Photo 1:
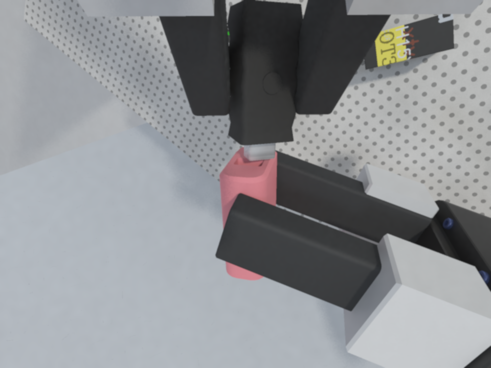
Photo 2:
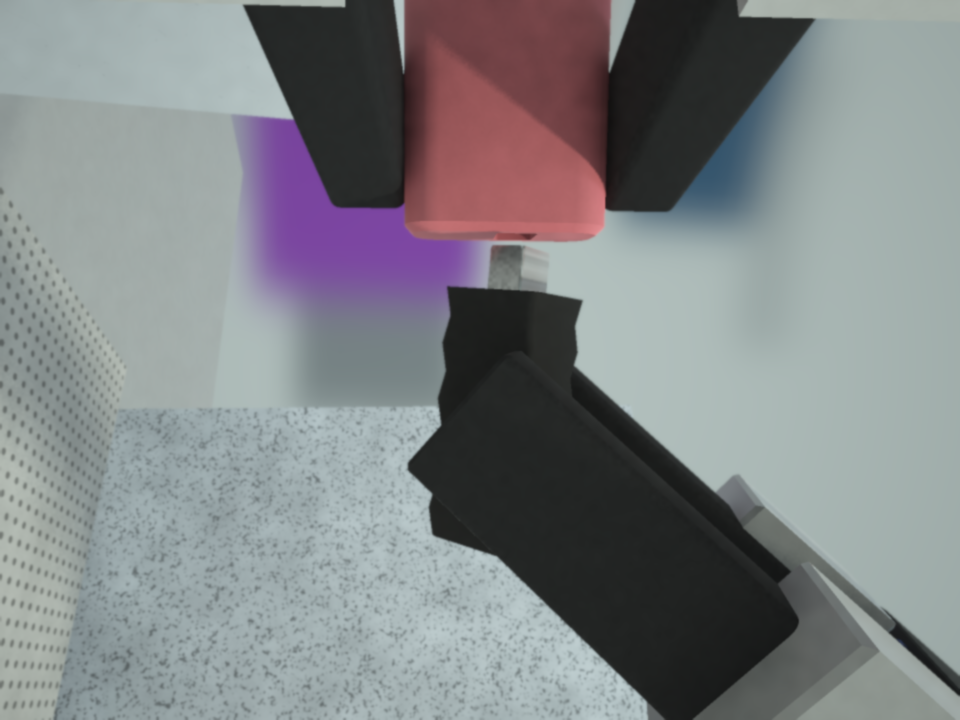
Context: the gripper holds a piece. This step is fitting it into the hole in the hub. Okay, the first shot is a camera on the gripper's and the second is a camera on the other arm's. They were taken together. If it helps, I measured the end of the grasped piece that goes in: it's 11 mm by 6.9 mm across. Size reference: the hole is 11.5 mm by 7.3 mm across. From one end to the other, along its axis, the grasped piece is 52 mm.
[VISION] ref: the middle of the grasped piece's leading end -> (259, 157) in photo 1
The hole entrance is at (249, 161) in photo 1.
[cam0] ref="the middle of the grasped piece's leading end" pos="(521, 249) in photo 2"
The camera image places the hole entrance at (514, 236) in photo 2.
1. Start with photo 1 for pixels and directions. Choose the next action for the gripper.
Swing the piece's tail end 2° to the left and 4° nearer to the camera, pivoting on its tip. Twist it 34° clockwise, as seen from its tail end. Move the piece 0.4 cm to the left and 0.2 cm further from the camera. Then push it straight in.

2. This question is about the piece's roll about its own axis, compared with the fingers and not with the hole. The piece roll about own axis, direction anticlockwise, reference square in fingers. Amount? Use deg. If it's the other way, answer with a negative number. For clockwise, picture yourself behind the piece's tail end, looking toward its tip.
+19

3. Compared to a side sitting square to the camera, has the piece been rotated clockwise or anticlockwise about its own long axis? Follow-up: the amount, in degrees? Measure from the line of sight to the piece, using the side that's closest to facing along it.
Anticlockwise, 23°
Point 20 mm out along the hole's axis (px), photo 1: (248, 112)
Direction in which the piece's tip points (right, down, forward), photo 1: [-0.02, 0.92, 0.39]
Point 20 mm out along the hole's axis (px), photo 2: (512, 343)
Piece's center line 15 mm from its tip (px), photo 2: (513, 332)
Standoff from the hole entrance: 0.3 cm
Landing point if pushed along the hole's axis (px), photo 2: (521, 234)
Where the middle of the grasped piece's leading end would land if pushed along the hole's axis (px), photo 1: (259, 163)

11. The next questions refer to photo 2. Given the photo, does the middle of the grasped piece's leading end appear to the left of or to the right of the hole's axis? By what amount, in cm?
Right, 0.1 cm
